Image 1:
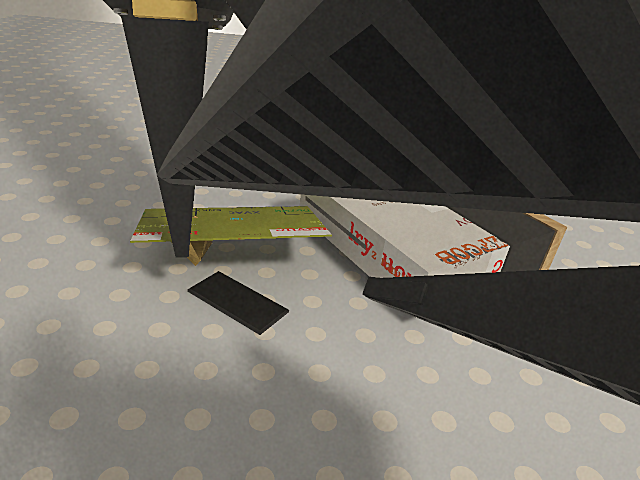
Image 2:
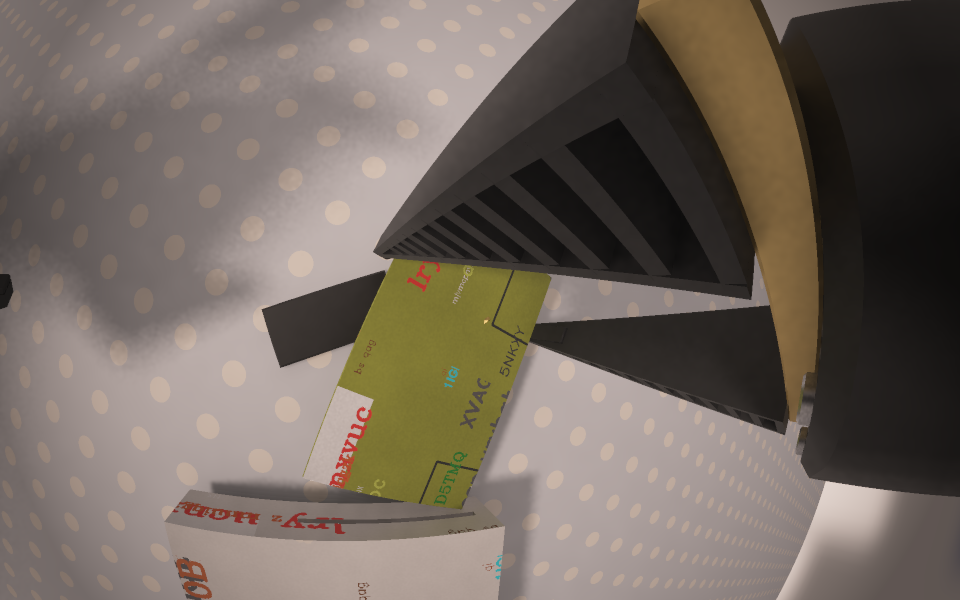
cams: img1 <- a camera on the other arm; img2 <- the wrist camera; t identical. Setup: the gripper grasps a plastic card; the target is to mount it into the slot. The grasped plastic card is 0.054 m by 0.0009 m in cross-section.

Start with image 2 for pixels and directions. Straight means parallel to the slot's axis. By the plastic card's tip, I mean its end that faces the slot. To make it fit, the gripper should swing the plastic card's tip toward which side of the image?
Right
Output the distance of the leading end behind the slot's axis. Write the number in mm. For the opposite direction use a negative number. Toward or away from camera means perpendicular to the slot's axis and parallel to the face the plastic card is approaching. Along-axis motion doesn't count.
-2.6
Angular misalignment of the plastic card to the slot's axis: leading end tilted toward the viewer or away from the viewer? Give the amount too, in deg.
toward, 4 deg
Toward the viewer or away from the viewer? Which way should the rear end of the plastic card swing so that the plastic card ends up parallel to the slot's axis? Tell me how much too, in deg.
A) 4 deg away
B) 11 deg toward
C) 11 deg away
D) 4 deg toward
D
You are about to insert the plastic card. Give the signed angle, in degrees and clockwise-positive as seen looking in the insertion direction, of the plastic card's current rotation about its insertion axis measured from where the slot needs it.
-14°
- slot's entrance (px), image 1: (333, 220)
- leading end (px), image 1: (318, 219)
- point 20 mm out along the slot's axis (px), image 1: (299, 228)
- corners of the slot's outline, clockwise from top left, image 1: (305, 195), (366, 245), (365, 249), (305, 199)
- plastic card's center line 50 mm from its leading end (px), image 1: (217, 222)
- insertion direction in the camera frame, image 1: [0.85, -0.21, 0.49]
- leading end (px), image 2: (390, 498)
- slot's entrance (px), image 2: (389, 520)
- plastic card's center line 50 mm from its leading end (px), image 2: (453, 342)
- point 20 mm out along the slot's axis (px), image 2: (388, 462)
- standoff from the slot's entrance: 9.2 mm
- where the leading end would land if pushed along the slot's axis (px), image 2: (390, 524)
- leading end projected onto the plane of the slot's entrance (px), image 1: (333, 216)
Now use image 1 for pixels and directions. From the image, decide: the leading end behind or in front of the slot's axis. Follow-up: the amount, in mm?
in front, 1.5 mm
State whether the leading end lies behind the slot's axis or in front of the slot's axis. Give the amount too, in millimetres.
in front, 1.5 mm
